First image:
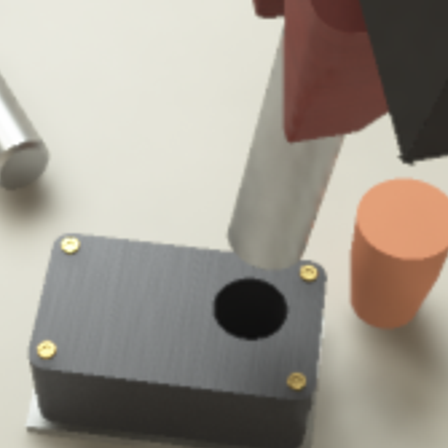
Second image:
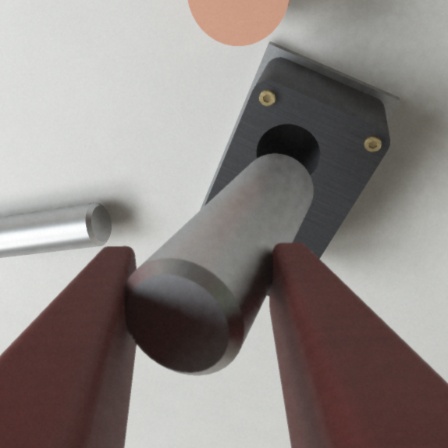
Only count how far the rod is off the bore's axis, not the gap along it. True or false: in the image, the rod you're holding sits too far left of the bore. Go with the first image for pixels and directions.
False
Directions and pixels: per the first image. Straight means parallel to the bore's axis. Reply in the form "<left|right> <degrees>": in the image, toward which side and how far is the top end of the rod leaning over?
right 8
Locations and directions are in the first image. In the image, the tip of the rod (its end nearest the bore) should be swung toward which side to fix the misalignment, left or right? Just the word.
right
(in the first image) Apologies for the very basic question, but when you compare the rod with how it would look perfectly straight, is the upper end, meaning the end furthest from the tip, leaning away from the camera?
Yes
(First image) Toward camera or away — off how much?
0.7 mm away from the camera.
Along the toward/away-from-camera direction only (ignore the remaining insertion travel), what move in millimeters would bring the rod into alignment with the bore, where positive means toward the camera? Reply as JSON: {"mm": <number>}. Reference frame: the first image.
{"mm": 0.7}
